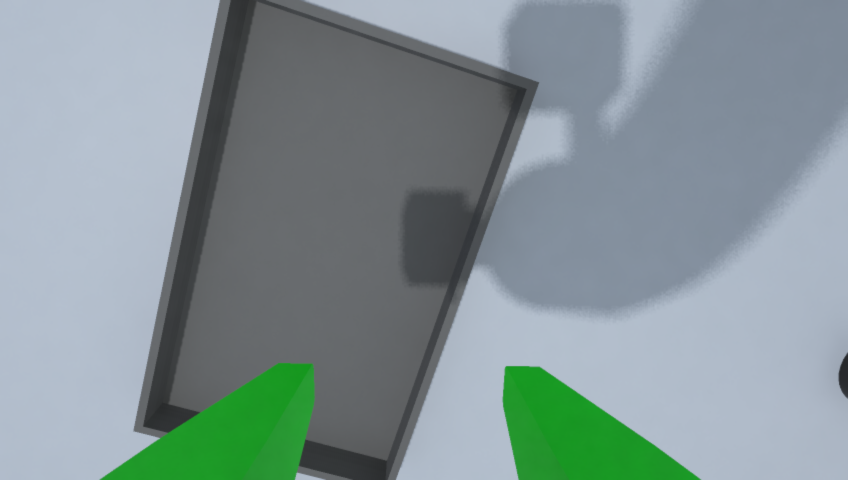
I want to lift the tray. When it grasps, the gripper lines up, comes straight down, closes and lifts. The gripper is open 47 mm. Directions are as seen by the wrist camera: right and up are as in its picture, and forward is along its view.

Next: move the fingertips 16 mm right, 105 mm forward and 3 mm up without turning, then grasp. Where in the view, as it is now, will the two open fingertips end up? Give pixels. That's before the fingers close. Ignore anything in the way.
[399, 311] and [503, 313]

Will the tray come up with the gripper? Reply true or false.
false

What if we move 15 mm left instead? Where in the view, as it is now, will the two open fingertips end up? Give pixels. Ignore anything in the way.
[252, 381] and [442, 383]

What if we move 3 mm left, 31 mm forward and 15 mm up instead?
[326, 303] and [478, 306]

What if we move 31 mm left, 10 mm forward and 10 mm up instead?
[205, 332] and [382, 335]

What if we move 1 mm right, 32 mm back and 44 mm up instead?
[281, 191] and [534, 196]

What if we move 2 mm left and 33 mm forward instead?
[330, 352] and [480, 354]

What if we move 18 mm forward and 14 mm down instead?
[328, 415] and [494, 417]
